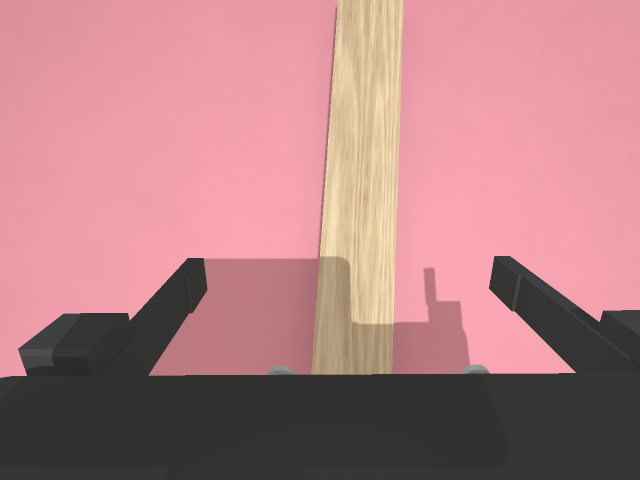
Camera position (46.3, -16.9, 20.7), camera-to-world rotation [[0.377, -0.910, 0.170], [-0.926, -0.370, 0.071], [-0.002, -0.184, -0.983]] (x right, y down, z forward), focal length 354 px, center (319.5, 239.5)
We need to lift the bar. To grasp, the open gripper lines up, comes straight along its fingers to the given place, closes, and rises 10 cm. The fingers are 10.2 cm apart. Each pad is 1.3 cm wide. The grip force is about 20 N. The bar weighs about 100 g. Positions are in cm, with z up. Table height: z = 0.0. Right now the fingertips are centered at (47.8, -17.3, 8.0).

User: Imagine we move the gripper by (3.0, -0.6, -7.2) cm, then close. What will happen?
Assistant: It's held firmly, and lifts cleanly.

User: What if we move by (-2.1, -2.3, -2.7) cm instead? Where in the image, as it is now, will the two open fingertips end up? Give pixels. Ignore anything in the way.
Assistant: (254, 346) and (498, 344)

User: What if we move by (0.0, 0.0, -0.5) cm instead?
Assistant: (210, 275) and (484, 273)

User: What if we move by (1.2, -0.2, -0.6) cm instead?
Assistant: (230, 248) and (498, 246)

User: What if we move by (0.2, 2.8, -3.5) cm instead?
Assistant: (177, 253) and (398, 252)

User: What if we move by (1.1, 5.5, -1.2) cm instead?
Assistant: (105, 200) and (356, 199)

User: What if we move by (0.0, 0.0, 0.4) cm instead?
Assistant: (202, 272) and (496, 271)

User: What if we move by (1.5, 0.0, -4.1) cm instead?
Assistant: (247, 252) and (459, 250)

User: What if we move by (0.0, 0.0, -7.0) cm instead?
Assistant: (246, 285) and (430, 284)
